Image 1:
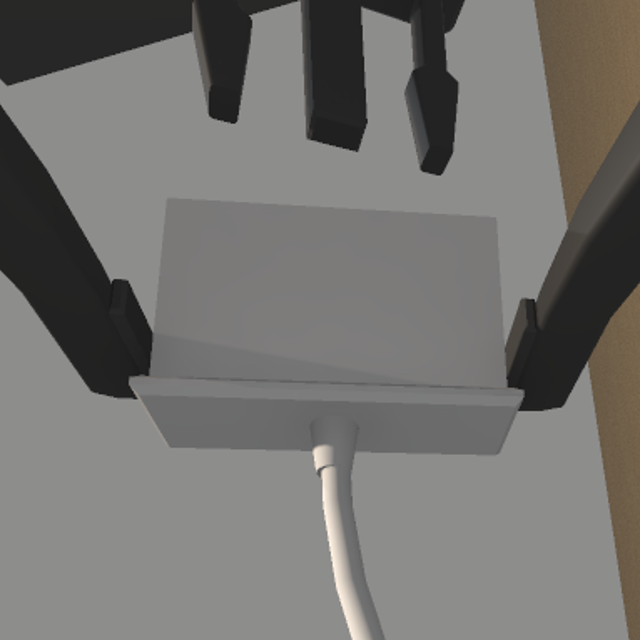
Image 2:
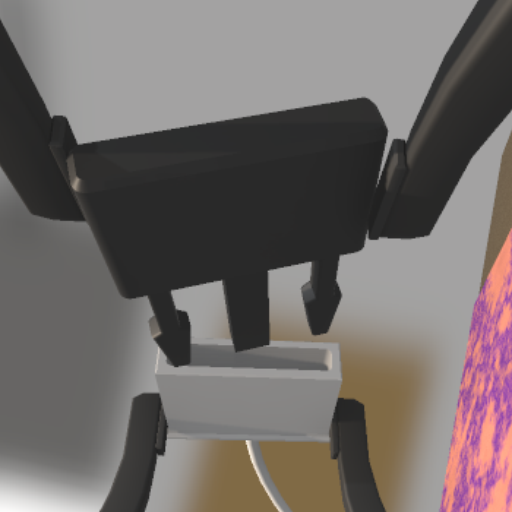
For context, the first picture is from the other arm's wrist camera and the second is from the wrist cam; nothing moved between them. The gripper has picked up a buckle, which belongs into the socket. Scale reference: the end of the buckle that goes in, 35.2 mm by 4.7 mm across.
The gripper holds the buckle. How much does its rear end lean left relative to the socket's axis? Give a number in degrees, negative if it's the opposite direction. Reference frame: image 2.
3

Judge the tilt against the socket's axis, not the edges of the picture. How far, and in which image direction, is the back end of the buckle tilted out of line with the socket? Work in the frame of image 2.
3° to the left

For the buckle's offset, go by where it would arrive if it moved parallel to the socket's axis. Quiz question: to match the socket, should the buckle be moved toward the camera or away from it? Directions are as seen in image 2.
Away from it

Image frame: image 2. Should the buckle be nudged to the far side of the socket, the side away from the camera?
Yes

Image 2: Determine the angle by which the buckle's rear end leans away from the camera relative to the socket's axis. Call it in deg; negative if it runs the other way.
-7

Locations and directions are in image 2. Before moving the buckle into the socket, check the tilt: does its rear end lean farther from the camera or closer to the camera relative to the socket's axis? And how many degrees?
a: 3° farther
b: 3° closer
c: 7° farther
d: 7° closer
d

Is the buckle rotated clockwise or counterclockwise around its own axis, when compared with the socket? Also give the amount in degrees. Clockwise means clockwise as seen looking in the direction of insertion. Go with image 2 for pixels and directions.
15° counterclockwise

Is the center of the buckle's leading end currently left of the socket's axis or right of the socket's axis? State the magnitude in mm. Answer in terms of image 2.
0.1 mm left

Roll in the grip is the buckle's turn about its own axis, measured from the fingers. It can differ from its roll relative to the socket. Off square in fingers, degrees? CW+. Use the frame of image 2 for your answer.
-15°

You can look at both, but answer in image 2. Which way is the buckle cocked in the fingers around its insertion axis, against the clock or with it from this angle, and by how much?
Against the clock, 15°
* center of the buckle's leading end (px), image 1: (336, 134)
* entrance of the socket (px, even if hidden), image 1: (337, 238)
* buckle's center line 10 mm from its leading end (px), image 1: (333, 66)
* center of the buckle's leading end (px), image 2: (250, 339)
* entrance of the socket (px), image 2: (250, 356)
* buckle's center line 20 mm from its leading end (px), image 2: (244, 277)
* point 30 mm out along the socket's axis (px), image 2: (251, 255)
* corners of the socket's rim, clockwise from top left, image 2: (168, 343), (331, 348), (332, 370), (165, 365)
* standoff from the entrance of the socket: 12.0 mm
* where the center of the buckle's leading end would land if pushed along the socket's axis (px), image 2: (249, 374)
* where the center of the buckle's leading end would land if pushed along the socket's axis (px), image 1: (335, 208)
